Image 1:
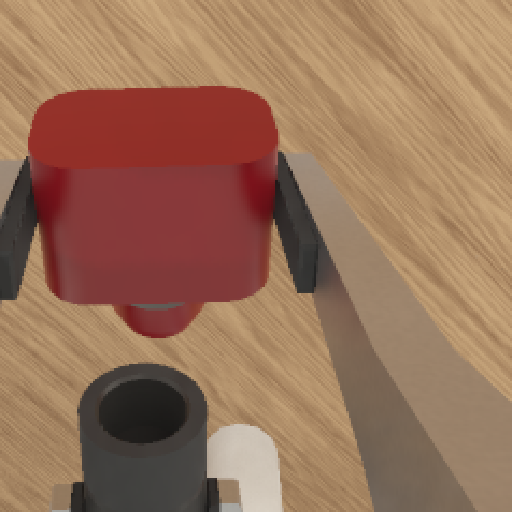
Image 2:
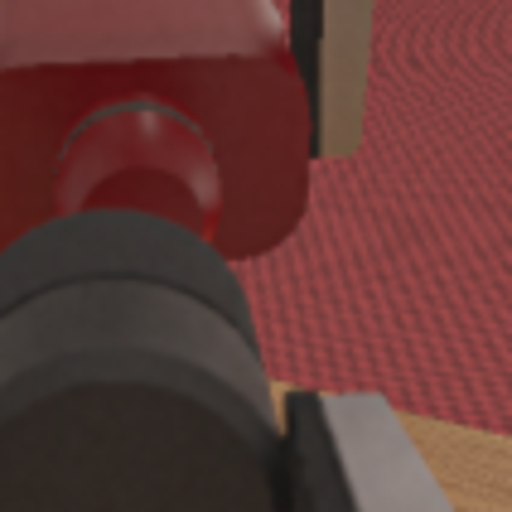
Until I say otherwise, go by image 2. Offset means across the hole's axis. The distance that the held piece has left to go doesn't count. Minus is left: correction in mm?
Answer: -3.5 mm

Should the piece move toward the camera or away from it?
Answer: away

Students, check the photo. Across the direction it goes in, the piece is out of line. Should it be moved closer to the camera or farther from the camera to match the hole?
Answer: Farther

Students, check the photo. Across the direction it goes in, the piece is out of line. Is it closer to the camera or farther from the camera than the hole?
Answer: Closer

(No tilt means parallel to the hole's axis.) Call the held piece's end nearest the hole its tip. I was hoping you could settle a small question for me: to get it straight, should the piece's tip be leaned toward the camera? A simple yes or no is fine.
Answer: Yes

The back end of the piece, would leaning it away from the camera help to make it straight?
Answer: Yes

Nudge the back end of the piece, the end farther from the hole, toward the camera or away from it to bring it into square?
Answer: Away from it
